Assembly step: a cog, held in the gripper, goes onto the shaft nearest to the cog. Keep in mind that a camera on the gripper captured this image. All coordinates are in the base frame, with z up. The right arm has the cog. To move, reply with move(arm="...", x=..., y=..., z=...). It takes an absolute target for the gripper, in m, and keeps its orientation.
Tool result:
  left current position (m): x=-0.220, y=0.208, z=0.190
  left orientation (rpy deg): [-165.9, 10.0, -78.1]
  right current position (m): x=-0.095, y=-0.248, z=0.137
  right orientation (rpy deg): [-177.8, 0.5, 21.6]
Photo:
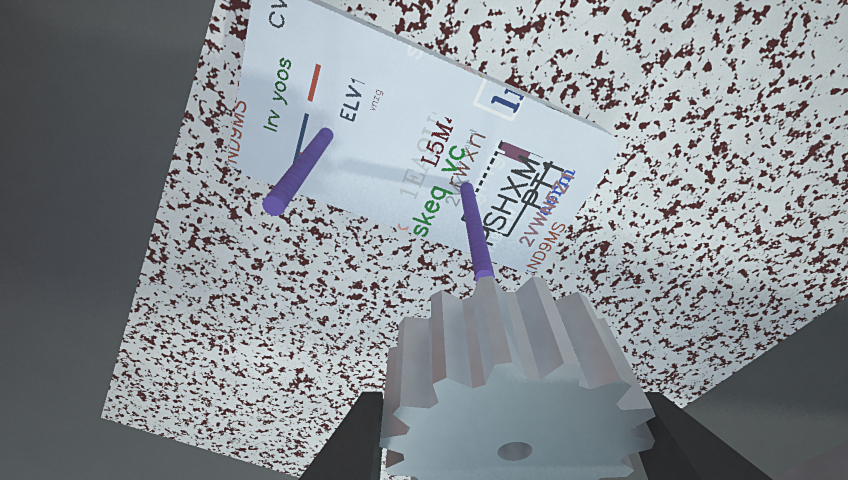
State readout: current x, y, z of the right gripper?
x=-0.095, y=-0.248, z=0.137
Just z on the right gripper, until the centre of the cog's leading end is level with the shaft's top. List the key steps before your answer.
Now at x=-0.095, y=-0.248, z=0.137
Move by x=0.000, y=0.000, z=-0.035
x: -0.095 + 0.000 = -0.095
y: -0.248 + 0.000 = -0.248
z: 0.137 - 0.035 = 0.102
Final answer: move(arm="right", x=-0.095, y=-0.248, z=0.102)
